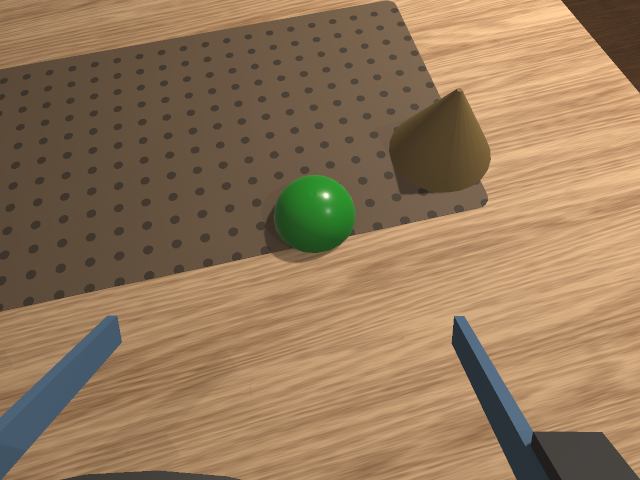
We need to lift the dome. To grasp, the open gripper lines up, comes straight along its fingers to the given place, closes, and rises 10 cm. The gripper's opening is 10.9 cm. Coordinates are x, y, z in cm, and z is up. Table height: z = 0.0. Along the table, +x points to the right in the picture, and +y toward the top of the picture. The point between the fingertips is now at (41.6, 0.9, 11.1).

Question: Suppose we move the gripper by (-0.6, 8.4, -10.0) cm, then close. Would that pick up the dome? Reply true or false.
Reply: false

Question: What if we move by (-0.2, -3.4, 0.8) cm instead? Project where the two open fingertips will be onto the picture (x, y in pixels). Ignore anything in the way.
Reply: (76, 439) and (471, 444)

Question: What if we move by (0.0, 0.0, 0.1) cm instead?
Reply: (118, 326) and (452, 327)

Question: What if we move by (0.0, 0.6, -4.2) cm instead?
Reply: (167, 341) and (426, 342)
